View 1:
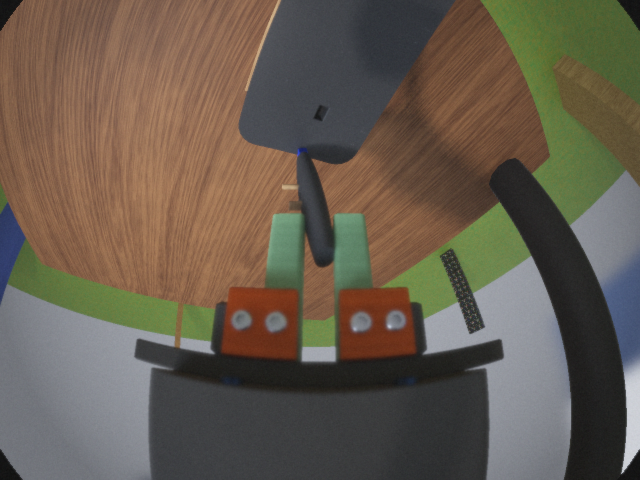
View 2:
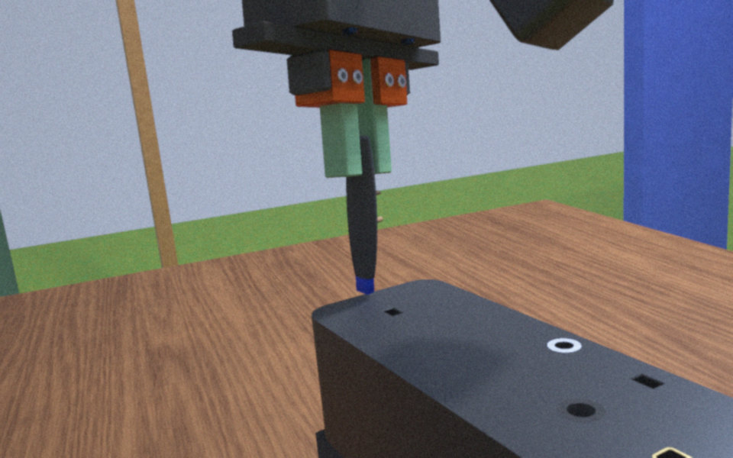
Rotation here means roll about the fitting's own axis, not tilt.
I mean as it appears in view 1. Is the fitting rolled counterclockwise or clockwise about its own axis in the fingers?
clockwise

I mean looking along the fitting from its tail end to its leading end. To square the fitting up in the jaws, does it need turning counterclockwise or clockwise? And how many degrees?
counterclockwise, 9°

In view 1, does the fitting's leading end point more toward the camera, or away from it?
away

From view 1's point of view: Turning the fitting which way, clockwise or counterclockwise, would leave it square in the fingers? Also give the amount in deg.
counterclockwise, 9°

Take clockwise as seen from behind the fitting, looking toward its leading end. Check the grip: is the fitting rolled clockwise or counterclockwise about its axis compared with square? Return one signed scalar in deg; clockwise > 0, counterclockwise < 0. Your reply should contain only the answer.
9
